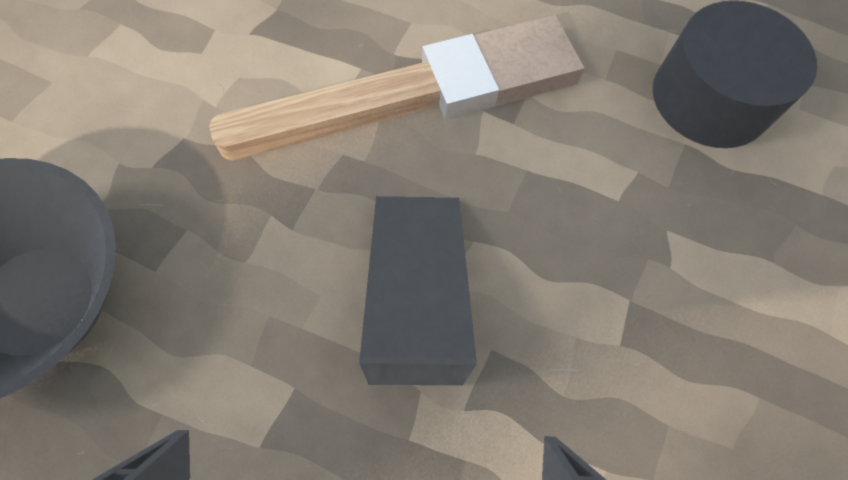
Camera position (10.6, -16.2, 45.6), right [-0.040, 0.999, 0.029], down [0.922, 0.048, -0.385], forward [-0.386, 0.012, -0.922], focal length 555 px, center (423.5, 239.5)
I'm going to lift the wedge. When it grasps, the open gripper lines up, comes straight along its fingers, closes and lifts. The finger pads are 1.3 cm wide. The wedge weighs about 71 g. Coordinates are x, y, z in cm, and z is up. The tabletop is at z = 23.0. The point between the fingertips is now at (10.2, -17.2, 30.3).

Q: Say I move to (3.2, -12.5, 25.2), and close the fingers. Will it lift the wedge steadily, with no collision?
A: No.

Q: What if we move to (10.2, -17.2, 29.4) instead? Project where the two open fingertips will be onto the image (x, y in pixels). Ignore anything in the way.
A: (202, 455) and (535, 460)

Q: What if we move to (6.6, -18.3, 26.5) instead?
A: (219, 340) and (481, 345)
